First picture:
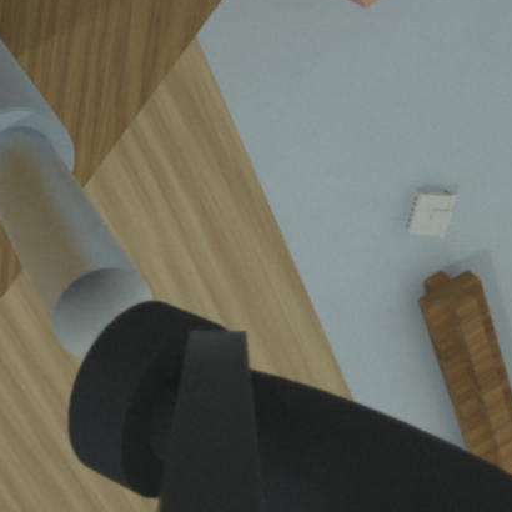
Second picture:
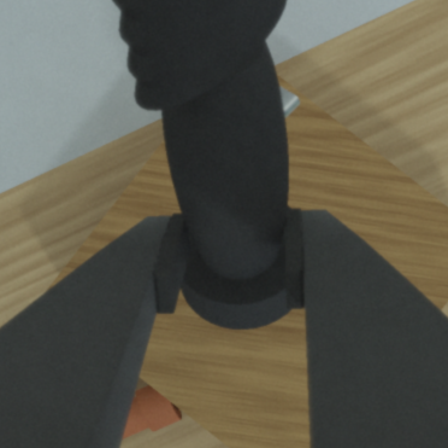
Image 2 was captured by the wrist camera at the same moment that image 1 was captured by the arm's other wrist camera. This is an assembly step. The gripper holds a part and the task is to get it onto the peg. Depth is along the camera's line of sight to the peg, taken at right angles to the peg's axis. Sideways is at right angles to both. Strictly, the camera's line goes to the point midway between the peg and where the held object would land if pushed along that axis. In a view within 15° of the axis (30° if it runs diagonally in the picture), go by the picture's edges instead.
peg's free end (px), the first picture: [104, 314]
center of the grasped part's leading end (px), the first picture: [129, 385]
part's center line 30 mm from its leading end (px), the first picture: [350, 487]
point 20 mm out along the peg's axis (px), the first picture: [152, 398]
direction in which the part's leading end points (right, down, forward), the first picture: [-0.79, -0.26, 0.55]
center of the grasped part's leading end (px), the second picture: [243, 273]
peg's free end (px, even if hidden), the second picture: [248, 264]
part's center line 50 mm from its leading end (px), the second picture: [215, 57]
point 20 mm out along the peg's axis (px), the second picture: [242, 262]
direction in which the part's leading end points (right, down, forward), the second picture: [0.04, 0.53, 0.85]
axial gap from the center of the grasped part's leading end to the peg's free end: 16.6 mm
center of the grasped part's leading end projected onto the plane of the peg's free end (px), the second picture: [248, 273]
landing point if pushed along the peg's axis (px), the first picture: [92, 316]
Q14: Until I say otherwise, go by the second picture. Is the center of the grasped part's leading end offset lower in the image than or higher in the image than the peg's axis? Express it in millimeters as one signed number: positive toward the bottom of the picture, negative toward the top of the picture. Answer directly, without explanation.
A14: 1.6
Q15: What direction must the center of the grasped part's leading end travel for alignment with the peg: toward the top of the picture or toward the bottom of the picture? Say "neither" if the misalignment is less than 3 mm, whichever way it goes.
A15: neither
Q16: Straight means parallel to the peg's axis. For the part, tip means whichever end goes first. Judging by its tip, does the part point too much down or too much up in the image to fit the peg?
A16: down
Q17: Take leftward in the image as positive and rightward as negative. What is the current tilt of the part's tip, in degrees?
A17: -1.6°
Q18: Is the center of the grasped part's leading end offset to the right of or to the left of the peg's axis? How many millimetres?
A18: 0.0 mm
